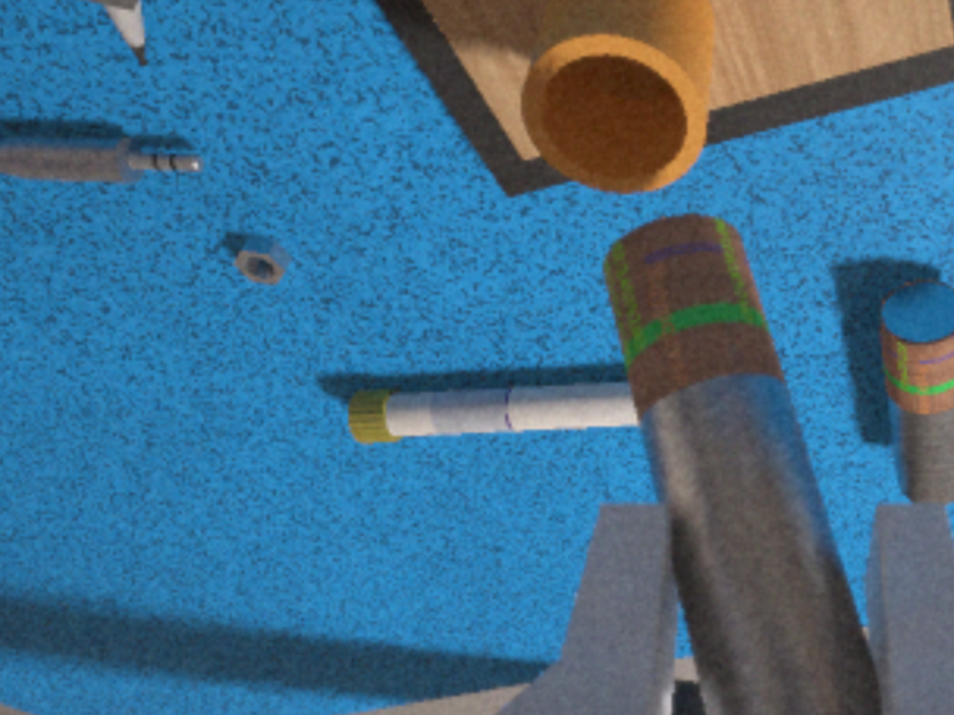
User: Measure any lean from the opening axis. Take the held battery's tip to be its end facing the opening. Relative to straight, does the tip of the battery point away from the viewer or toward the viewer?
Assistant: toward

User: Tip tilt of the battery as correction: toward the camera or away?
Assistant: As correction, the tip should be tilted 11° away from the camera.

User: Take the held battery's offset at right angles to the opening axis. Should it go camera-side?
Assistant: Yes.

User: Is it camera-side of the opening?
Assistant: No.

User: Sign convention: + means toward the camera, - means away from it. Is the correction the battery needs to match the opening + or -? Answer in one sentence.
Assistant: The correction is +.

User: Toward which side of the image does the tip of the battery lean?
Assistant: Left

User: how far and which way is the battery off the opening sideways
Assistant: 11 mm right

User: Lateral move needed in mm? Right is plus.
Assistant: -11 mm
